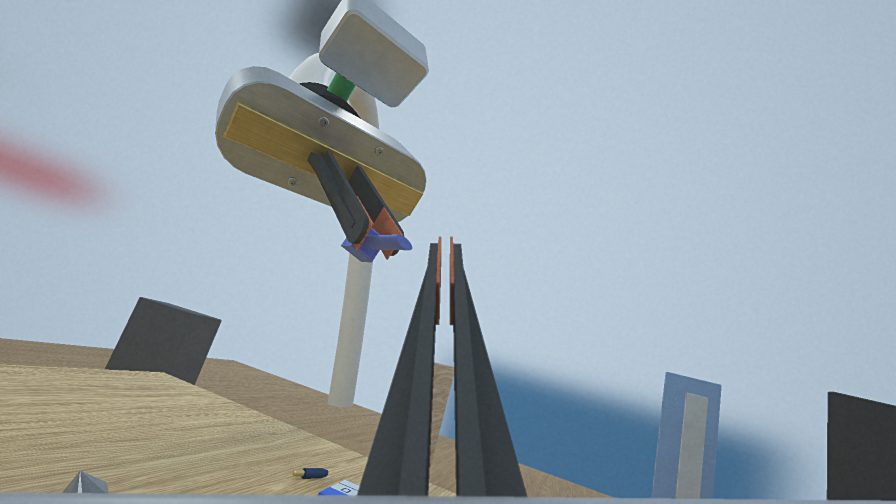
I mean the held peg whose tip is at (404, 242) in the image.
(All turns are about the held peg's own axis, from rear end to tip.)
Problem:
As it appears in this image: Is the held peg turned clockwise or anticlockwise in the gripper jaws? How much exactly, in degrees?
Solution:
clockwise, 20°
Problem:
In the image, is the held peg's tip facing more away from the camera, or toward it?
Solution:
toward
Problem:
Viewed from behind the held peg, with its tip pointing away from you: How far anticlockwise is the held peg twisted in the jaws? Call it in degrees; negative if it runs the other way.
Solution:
+20
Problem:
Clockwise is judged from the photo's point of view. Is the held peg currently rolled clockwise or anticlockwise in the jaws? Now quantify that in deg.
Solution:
clockwise, 20°
